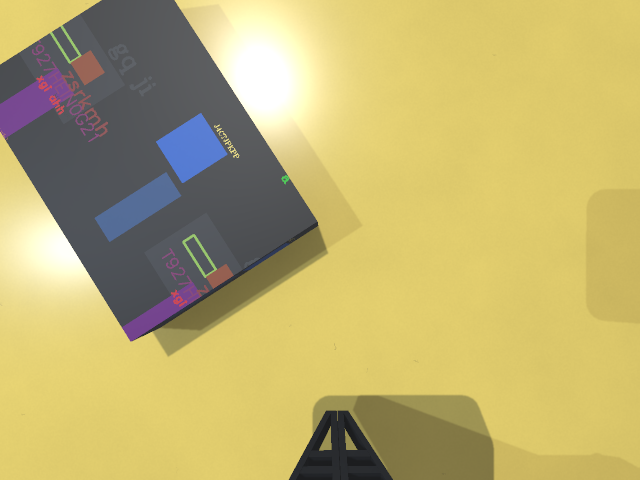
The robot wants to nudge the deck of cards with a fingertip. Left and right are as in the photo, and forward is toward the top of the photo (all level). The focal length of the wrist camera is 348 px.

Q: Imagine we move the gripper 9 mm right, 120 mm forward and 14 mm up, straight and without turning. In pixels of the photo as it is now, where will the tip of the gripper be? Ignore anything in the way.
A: (368, 33)

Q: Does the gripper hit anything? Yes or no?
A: No
